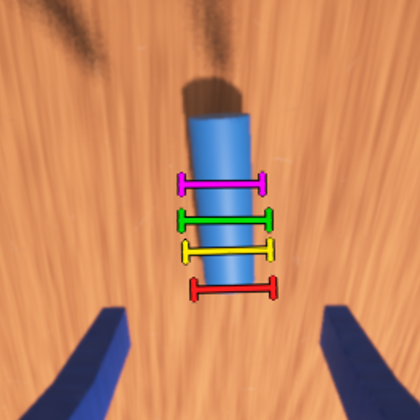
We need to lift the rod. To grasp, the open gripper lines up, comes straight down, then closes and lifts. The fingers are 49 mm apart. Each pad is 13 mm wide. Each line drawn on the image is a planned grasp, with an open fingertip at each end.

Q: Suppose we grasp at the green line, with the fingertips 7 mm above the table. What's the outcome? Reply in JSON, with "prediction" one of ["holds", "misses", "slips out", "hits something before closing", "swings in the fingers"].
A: {"prediction": "holds"}
